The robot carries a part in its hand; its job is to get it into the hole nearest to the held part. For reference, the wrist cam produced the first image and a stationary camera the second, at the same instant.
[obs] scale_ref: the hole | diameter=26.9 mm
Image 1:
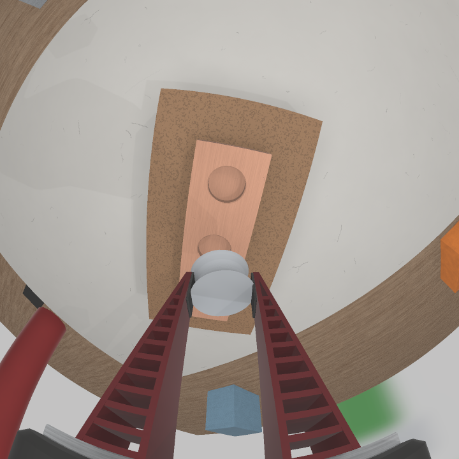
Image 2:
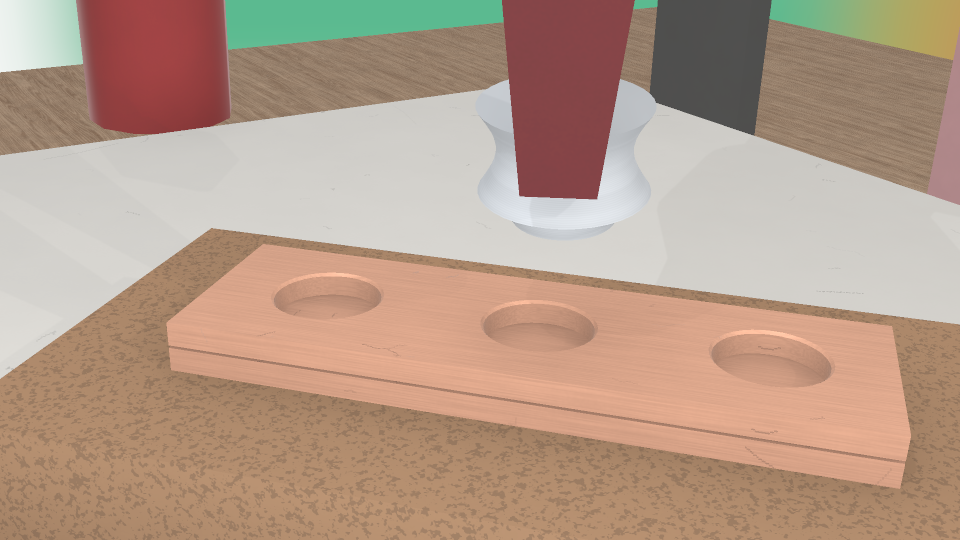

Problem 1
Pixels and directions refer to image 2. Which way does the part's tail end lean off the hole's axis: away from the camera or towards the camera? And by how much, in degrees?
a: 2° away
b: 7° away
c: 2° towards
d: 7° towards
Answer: d

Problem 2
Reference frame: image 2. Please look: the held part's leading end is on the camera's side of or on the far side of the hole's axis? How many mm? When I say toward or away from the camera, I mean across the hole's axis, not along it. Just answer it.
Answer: camera's side, 5.3 mm

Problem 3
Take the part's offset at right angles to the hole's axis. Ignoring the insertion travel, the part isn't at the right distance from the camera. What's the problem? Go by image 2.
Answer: It's too close to the camera.

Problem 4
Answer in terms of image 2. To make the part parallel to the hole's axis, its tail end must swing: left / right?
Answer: right
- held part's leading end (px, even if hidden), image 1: (218, 267)
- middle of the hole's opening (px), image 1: (214, 250)
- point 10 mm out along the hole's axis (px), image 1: (213, 256)
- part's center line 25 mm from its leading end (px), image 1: (222, 293)
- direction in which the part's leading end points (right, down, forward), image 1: [-0.13, -0.46, 0.88]
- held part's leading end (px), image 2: (563, 215)
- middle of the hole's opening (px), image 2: (539, 324)
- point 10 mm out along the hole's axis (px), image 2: (541, 286)
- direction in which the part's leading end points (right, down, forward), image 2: [0.02, 0.86, 0.51]
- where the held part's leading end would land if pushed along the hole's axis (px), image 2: (556, 335)
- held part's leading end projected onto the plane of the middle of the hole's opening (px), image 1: (220, 245)
